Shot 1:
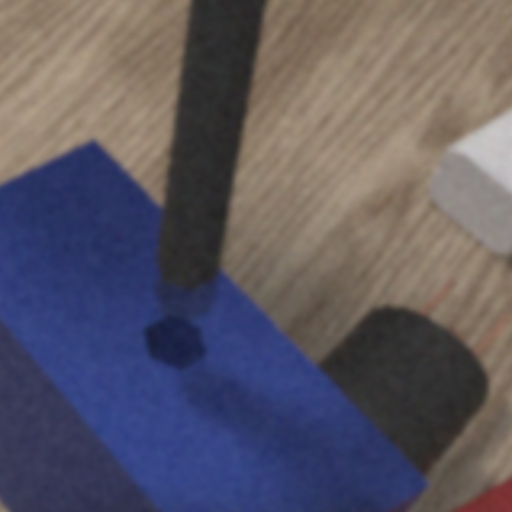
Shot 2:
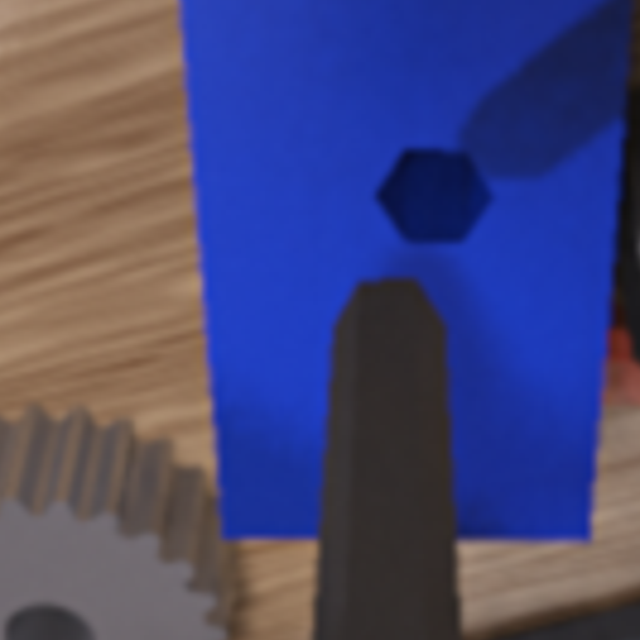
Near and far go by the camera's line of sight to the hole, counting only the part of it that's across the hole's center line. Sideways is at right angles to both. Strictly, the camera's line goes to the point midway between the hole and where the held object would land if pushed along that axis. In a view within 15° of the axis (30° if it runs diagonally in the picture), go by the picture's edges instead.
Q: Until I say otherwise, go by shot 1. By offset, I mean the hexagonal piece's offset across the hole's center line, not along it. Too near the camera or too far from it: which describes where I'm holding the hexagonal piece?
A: Too near the camera.
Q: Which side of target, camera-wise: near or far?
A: Near.
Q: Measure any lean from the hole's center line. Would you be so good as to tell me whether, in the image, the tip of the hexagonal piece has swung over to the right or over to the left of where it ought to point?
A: It has swung 8° over to the right.
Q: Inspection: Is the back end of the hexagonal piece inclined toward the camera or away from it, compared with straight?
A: The back end is inclined 7° away from the camera.
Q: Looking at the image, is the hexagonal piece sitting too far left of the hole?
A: Yes
